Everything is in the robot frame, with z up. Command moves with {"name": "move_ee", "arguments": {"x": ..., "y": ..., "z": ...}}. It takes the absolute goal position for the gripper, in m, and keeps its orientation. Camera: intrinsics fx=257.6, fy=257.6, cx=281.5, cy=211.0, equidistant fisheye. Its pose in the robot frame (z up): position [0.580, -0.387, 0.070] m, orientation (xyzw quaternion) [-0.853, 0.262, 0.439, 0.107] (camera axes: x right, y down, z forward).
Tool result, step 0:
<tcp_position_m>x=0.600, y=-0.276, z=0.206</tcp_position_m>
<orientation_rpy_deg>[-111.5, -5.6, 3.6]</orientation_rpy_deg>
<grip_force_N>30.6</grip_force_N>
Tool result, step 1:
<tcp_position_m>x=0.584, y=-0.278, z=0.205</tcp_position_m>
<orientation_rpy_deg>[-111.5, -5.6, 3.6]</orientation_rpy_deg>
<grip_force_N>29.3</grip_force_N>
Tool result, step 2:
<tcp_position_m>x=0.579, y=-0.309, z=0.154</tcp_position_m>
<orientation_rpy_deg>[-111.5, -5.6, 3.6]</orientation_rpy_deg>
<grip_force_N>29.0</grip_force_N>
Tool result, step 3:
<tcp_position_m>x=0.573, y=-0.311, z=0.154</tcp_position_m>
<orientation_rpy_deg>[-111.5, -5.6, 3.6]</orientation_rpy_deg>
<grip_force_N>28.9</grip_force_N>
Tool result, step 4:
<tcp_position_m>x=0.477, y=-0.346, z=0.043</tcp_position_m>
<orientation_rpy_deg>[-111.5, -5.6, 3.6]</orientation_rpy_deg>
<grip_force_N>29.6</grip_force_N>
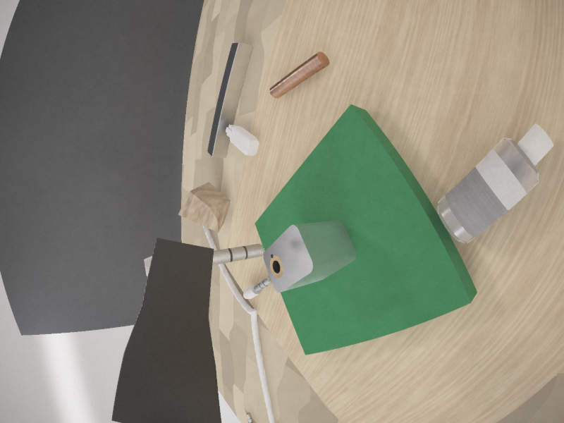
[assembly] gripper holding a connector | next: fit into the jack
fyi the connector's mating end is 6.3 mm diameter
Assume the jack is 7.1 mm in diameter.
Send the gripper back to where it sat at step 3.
{"name": "move_ee", "arguments": {"x": 0.573, "y": -0.311, "z": 0.154}}
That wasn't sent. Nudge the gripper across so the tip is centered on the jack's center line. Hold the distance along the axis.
{"name": "move_ee", "arguments": {"x": 0.468, "y": -0.354, "z": 0.043}}
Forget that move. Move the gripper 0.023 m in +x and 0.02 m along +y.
{"name": "move_ee", "arguments": {"x": 0.500, "y": -0.326, "z": 0.043}}
